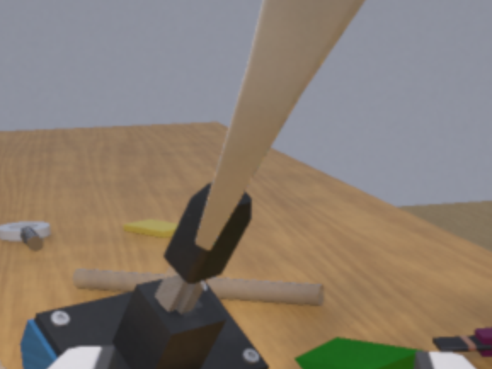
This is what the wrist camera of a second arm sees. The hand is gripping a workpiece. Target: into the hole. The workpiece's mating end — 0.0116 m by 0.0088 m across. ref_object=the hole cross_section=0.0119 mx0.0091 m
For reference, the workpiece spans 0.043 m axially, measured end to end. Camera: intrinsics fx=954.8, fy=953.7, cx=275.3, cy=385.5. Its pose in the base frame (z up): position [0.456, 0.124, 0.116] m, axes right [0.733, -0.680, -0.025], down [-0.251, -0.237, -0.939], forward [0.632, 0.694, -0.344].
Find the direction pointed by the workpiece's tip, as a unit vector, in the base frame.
[-0.04, 0.60, -0.80]
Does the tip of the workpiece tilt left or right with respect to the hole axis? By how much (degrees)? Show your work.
Tip at [175, 300]
20 mm back along its center line: [198, 253]
If it were straight, that would be at [196, 253]
The difference has a component of 1.7 px right
At about 3.49 px/mm, that's 1.7 / 3.49 = 0.5 mm
Its back end leans asin(0.5 / 20) = 1° that way, so its tip points left
Answer: 1° left
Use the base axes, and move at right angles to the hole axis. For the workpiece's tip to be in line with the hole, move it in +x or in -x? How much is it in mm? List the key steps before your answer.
Move right ≈ 2.2 mm, along [0.63, -0.62, -0.46]
Move away from the camera ≈ 1.9 mm, along [0.77, 0.51, 0.38]
x: 2.2 × 0.63 + 1.9 × 0.77 = 2.8 mm
Answer: 2.8 mm +x
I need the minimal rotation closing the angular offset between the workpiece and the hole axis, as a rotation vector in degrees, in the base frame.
[0, -2, -1]
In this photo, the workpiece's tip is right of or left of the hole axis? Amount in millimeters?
2.2 mm left
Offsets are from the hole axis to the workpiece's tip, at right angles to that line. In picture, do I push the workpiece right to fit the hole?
Yes
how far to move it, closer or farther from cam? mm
farther, 1.9 mm
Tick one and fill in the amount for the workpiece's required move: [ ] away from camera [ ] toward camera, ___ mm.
Away from camera, 1.9 mm
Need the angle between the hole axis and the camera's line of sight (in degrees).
48
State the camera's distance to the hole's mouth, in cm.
29.4 cm
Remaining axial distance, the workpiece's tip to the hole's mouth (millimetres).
1.2 mm
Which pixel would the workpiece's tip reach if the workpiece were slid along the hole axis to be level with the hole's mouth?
[173, 302]
